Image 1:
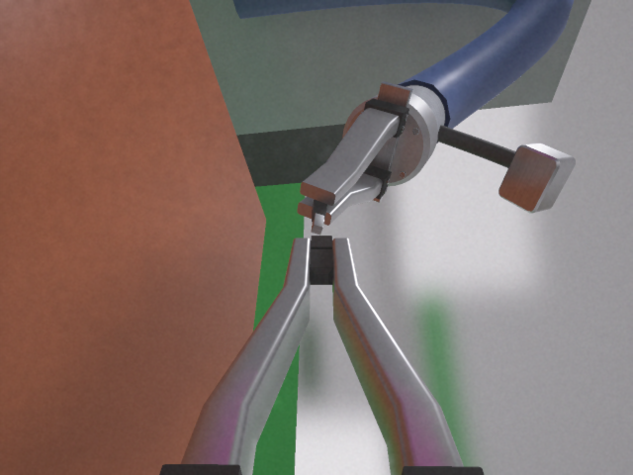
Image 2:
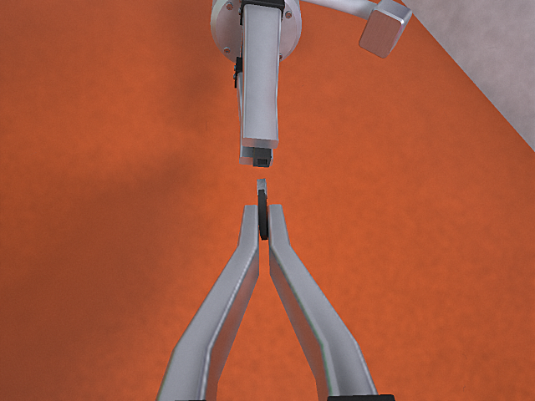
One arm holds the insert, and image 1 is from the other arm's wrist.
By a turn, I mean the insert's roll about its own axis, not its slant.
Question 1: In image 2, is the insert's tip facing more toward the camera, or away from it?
away
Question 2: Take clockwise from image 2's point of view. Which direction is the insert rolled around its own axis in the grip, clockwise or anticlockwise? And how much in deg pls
anticlockwise, 9°
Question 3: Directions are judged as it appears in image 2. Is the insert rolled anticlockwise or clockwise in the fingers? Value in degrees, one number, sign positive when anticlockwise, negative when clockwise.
9
